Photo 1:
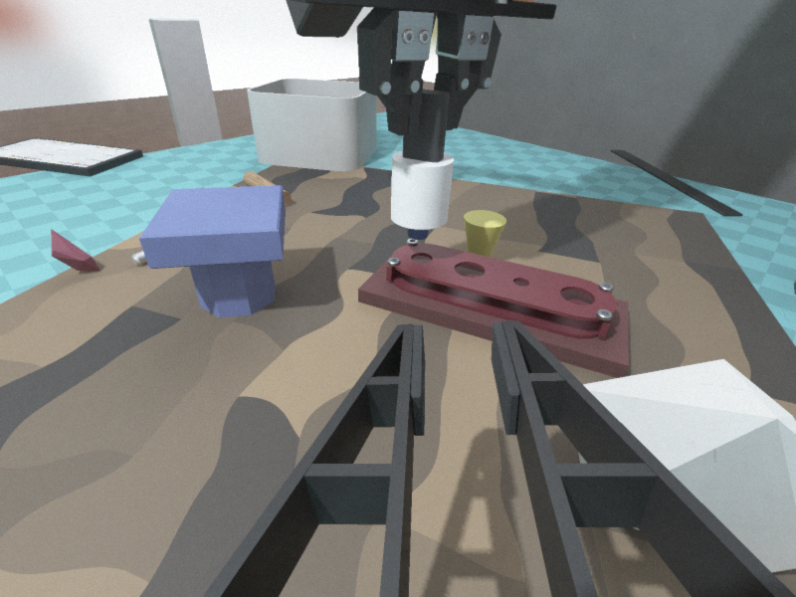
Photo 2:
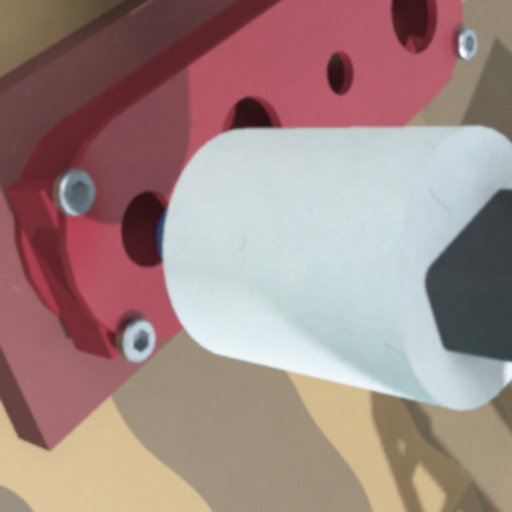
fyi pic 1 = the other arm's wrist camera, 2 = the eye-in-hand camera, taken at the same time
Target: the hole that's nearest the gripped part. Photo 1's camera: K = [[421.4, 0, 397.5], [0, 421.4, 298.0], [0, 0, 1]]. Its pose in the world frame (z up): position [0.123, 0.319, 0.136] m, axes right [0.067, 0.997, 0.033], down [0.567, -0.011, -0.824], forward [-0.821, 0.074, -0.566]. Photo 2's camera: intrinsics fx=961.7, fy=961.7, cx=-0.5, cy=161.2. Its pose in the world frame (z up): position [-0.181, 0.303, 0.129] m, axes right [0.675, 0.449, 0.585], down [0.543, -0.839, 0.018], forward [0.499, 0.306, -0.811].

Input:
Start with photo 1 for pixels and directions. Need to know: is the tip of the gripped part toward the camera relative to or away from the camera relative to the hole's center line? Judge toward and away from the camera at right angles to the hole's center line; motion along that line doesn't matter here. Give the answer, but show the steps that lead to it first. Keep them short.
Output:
Photo 1: leading end at (417, 235), hole at (421, 257)
Photo 2: leading end at (184, 235), hole at (149, 229)
Let g be the gap along the axis, d the offset away from photo 1's camera, and s the offset to the right in photo 1
s ≈ -3.0 mm
In photo 1 it looks 12.1 mm out along the axis: 0.88 g + 0.48 d = 12.1
In photo 2 it looks 5.0 mm out along the axis: 0.71 g - 0.58 d + 0.4 s = 5.0
Solving: g = 11.7 mm, d = 3.7 mm
Final answer: away
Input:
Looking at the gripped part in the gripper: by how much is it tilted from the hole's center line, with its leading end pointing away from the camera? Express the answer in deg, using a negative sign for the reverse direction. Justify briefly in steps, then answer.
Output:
If it were straight, the gripped part would be seen about 64° from end-on
It's seen about 64° from end-on
Its back end leans 64 - 64 = 0°
Final answer: 0
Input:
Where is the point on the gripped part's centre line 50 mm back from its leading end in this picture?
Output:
(423, 142)
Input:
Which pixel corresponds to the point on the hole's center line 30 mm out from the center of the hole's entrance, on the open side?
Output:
(425, 207)
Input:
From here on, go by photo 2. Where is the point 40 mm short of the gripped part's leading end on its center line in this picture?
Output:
(453, 265)
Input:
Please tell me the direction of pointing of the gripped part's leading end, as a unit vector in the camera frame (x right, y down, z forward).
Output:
[-0.59, -0.02, 0.81]
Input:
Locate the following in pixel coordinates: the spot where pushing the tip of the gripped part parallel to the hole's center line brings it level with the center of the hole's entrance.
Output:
(127, 229)
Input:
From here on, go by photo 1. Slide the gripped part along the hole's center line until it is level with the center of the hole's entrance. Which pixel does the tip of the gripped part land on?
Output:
(416, 254)
